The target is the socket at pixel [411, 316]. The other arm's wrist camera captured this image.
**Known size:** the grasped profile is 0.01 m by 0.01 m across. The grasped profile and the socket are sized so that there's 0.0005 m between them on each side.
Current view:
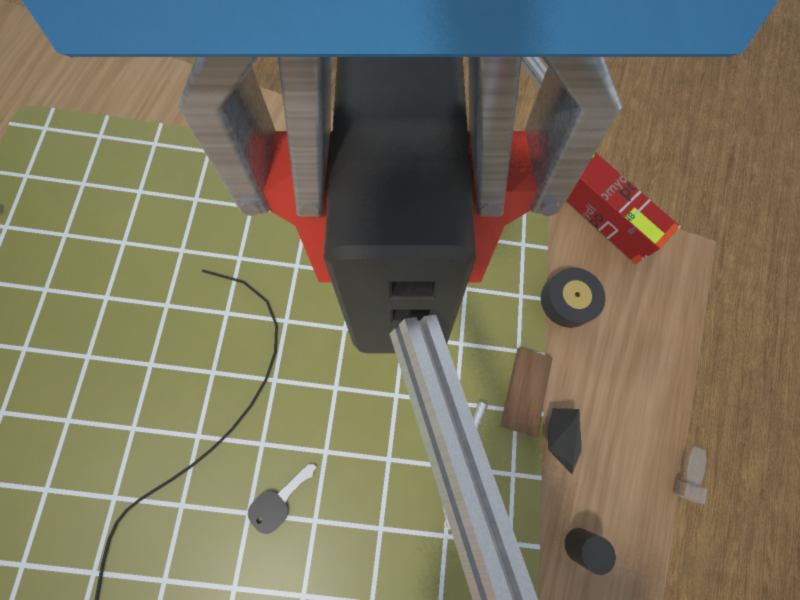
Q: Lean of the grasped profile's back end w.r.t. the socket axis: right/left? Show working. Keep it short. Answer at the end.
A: Tip at (412, 324)
50 mm back along its center line: (476, 515)
If it were straight, that would be at (414, 525)
The difference has a component of 62.2 px right
At about 4.24 px/mm, that's 62.2 / 4.24 = 14.7 mm
Its back end leans asin(14.7 / 50) = 17° that way, so its tip points left
=> Right
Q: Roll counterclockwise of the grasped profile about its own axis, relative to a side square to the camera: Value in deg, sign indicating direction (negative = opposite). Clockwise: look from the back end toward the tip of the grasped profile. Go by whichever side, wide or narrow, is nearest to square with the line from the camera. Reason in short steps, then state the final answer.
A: Across its tip, its midline runs from (396, 326) to (427, 322)
Square to the camera, that would run from (395, 330) to (429, 318)
So it's rolled about 32° clockwise
=> -32
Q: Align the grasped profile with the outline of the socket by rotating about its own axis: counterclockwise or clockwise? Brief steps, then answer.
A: Across its tip, its midline runs from (396, 326) to (427, 322)
Matched to the socket, that would run from (395, 329) to (429, 319)
So it's rolled about 25° clockwise
=> Counterclockwise
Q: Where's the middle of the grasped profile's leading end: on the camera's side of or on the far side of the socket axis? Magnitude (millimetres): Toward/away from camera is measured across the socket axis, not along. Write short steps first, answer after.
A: Tip at (412, 324), socket at (411, 316)
Gap along the axis ≈ 5.8 mm
Pushed straight in, it lands at (412, 304)
Its miss has a component of 12.0 px towards the camera
Scale that way ≈ 1.19 px/mm
Offset = 12.0 / 1.19 = 10.1 mm
=> 10.1 mm to the camera's side
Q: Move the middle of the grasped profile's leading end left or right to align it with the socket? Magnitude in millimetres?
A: 0.4 mm left
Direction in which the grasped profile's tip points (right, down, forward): [-0.29, -0.89, 0.36]
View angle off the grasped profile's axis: 73°
